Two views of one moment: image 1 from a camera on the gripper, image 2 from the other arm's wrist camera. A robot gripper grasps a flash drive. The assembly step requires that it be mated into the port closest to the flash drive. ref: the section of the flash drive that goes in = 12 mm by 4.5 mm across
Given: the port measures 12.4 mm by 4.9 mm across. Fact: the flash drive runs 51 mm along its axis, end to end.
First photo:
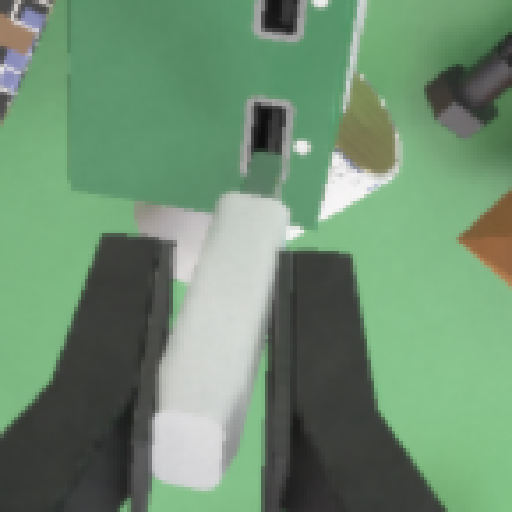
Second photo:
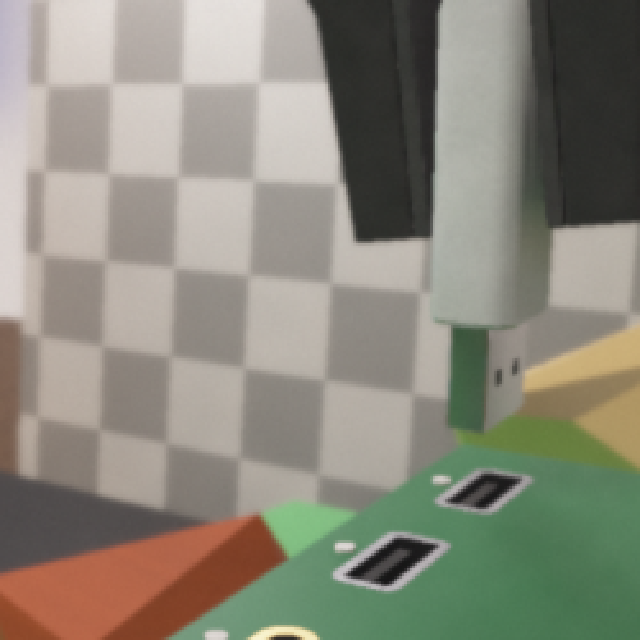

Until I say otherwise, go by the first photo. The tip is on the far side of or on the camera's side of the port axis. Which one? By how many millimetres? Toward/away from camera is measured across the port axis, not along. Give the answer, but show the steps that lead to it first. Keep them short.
The first photo: tip at [265, 187], port at [266, 140]
The second photo: tip at [485, 417], port at [485, 490]
Let g be the gap along the axis, d the offset away from the first photo's camera, and s the offset to the right in the first photo
s ≈ 1.7 mm
In the first photo it looks 6.4 mm out along the axis: 0.56 g + 0.83 d - 0.01 s = 6.4
In the second photo it looks 8.3 mm out along the axis: 0.94 g + 0.29 d + 0.16 s = 8.3
Solving: g = 7.8 mm, d = 2.5 mm
Answer: far side, 2.5 mm
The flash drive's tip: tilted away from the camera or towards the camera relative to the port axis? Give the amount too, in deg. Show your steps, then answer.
If it were straight, the flash drive would be seen about 36° from end-on
It's seen about 36° from end-on
Its tail end leans 36 - 36 = 0°
Answer: 0 degrees
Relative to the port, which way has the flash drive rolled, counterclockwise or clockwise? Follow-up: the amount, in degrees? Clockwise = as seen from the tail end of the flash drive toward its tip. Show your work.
Across its tip, its midline runs from [250, 184] to [281, 189]
Matched to the port, that would run from [250, 184] to [281, 189]
So it's rolled about 0°
Answer: 0 degrees
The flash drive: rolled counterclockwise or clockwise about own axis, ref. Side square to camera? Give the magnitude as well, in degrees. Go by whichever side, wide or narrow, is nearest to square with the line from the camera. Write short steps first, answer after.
Across its tip, its midline runs from [250, 184] to [281, 189]
Square to the camera, that would run from [250, 182] to [280, 191]
So it's rolled about 9° counterclockwise
Answer: counterclockwise, 9 degrees
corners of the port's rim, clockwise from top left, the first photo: [253, 102], [287, 107], [279, 177], [247, 172]
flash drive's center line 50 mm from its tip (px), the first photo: [188, 446]
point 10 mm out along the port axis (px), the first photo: [255, 179]
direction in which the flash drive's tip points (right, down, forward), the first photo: [0.18, -0.55, 0.82]
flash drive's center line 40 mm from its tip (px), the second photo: [501, 56]
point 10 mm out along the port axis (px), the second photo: [488, 405]
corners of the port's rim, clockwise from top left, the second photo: [442, 502], [484, 471], [525, 478], [485, 510]
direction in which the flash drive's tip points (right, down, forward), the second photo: [0.03, 0.96, 0.27]
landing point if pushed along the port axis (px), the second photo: [482, 481]
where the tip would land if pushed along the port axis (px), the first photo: [274, 157]
